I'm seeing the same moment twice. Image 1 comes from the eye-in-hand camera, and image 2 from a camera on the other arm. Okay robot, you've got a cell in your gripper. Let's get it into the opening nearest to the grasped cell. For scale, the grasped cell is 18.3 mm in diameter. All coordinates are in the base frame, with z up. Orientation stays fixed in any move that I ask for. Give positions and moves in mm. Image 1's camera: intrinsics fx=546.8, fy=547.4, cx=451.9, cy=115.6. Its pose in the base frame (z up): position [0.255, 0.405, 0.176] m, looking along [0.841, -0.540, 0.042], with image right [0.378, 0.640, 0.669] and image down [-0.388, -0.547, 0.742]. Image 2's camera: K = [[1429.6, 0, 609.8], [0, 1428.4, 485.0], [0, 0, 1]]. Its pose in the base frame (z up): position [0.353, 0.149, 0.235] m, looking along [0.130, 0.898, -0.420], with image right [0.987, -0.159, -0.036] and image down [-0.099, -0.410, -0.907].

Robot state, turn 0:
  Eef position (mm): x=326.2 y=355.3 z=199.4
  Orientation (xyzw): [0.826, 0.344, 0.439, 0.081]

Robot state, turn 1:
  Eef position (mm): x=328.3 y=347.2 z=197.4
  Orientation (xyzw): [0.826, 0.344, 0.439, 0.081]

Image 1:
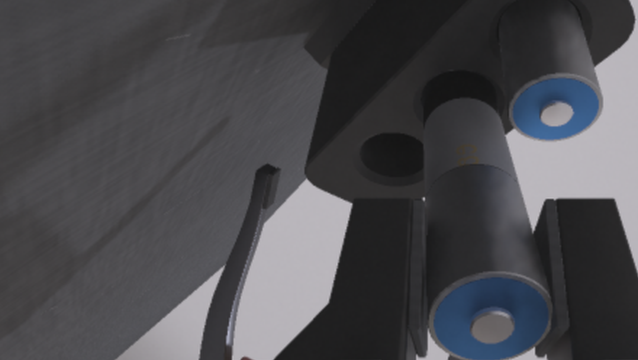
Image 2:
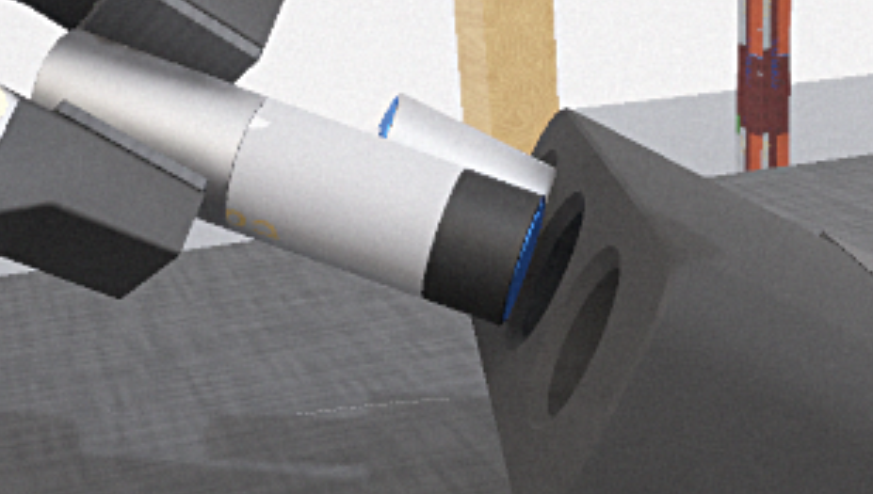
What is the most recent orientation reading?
[0.826, 0.344, 0.439, 0.081]

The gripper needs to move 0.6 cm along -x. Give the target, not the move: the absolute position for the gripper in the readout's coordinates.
x=322.3 y=347.2 z=197.4
